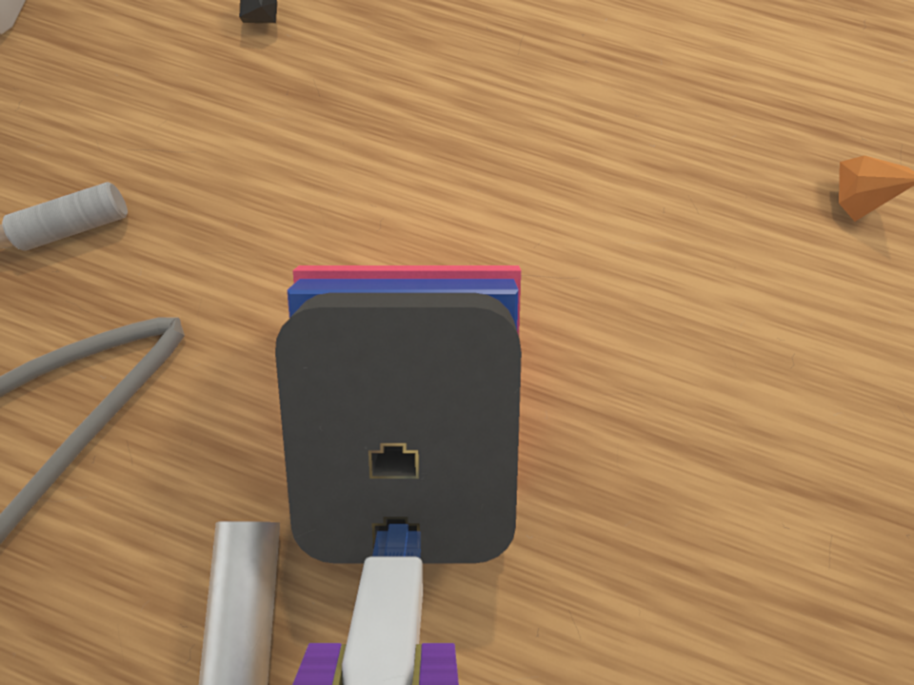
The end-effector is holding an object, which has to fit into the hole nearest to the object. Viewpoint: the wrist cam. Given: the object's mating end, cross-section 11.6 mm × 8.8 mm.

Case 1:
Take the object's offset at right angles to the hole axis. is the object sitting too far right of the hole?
yes
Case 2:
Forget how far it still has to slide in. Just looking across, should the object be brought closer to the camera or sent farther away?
farther away
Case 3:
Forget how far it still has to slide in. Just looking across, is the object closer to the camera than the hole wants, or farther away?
closer
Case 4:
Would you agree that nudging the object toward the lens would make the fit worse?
Yes
